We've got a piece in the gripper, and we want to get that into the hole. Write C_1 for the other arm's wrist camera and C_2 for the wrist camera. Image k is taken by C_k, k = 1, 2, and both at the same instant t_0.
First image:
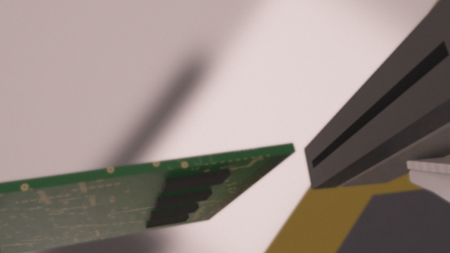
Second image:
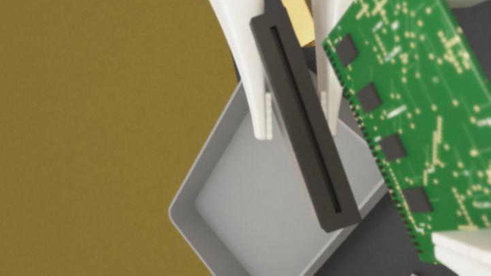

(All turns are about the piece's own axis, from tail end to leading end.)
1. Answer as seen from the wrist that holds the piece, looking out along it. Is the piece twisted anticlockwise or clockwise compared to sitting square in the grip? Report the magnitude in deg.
16 degrees anticlockwise
